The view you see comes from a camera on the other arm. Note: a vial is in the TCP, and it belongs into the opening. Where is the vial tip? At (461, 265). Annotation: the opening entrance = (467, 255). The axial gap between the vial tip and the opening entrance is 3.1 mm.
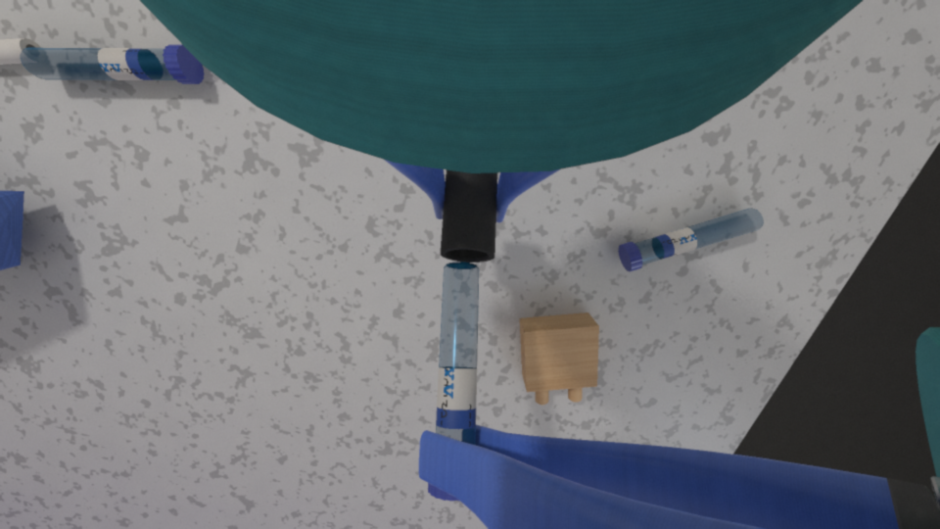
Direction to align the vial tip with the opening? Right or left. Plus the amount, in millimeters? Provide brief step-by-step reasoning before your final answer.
Leading end at (461, 265), opening at (467, 255)
Gap along the axis ≈ 3.1 mm
Pushed straight in, it lands at (461, 257)
Its miss has a component of 5.4 px left
Scale that way ≈ 2.9 px/mm
Offset = 5.4 / 2.9 = 1.9 mm
Answer: 1.9 mm right

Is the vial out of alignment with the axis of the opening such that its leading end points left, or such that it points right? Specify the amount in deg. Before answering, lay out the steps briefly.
Leading end at (461, 265)
50 mm back along its center line: (455, 422)
If it were straight, that would be at (452, 422)
The difference has a component of 3.4 px right
At about 3.22 px/mm, that's 3.4 / 3.22 = 1.1 mm
Its tail end leans asin(1.1 / 50) = 1° that way, so its leading end points left
Answer: 1 degree left
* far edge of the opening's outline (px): (467, 260)
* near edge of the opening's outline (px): (467, 250)
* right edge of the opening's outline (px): (487, 256)
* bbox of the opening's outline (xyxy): [447, 250, 487, 260]
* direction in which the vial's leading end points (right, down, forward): [0.03, -0.97, 0.24]
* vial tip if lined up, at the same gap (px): (467, 264)
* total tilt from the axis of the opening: 1 degree
